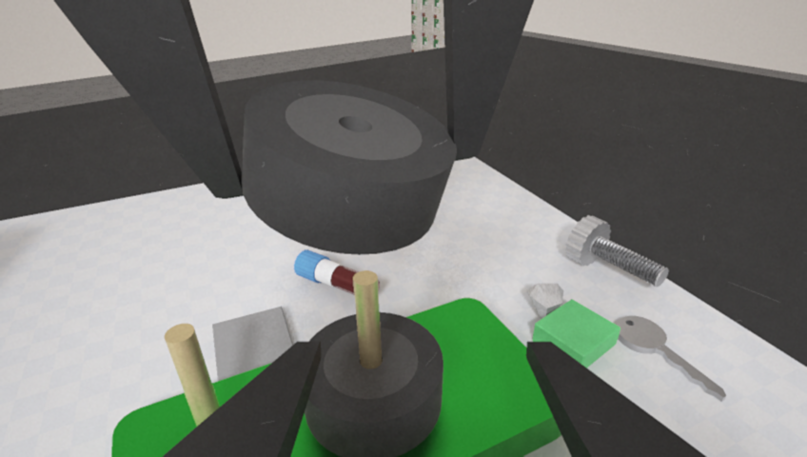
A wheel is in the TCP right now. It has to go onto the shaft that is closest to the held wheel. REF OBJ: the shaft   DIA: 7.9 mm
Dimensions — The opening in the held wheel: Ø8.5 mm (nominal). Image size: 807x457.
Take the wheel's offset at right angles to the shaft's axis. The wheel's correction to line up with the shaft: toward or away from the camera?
Away

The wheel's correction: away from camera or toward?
Away from the camera.

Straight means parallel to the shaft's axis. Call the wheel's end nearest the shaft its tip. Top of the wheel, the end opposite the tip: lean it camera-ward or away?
Away

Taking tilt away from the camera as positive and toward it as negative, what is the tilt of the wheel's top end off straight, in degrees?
-7.5°

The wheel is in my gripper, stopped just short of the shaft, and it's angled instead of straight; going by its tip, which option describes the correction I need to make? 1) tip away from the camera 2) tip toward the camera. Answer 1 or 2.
2

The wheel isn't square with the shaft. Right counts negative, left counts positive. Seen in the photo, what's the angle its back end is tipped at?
-13.4°

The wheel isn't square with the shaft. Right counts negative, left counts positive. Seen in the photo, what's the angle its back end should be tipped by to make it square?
13.4°

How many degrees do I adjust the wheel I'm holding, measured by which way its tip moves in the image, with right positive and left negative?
13.4°

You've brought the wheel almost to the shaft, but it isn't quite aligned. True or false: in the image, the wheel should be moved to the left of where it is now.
False

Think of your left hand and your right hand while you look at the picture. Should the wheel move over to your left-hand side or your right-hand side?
It should move over to the right-hand side.
